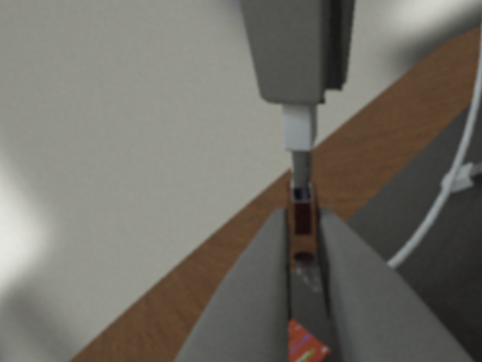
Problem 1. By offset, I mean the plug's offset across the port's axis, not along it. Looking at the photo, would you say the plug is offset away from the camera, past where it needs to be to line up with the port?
No
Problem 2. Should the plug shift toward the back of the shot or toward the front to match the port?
Toward the back
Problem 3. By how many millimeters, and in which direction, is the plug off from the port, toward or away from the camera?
2 mm toward the camera
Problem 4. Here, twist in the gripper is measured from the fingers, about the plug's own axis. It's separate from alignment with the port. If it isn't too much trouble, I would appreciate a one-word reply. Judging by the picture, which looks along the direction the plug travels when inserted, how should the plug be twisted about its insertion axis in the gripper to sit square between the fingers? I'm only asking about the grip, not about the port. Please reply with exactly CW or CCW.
CW
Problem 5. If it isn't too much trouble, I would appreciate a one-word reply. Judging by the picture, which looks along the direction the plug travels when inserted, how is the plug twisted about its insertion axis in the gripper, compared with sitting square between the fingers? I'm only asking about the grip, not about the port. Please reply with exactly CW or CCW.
CCW
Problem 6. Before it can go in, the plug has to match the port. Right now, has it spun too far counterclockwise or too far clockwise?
clockwise
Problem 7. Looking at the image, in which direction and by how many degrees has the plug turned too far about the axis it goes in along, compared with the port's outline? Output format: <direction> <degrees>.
clockwise 10
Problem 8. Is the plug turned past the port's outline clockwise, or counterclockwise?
clockwise
